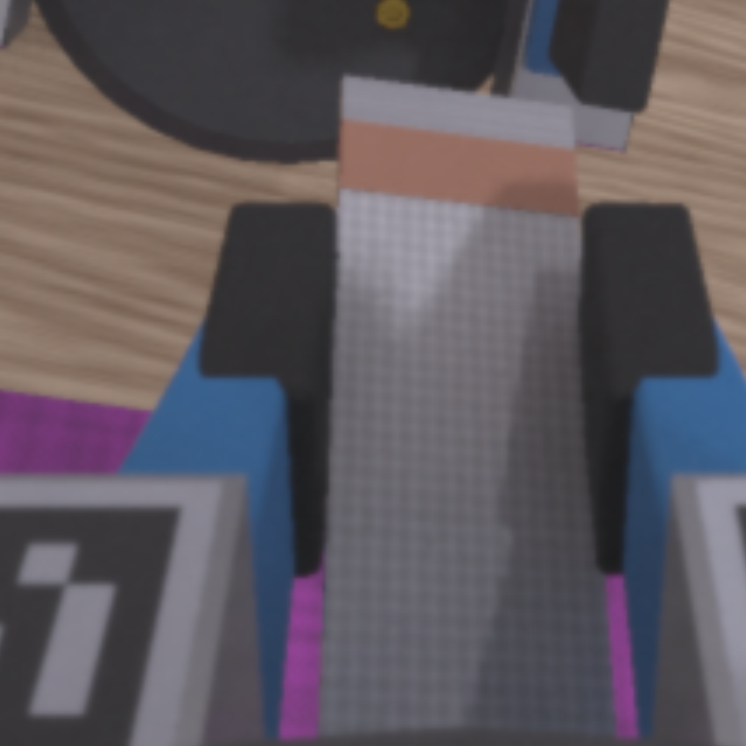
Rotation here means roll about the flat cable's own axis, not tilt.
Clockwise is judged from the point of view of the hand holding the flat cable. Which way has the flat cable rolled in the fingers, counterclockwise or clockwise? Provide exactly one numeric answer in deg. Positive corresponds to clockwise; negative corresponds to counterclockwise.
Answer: +15.8
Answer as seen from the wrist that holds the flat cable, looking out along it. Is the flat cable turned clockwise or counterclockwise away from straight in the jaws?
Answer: Clockwise
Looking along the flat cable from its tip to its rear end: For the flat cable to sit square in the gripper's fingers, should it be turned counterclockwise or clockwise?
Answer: Clockwise
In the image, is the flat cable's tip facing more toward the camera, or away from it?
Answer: Away
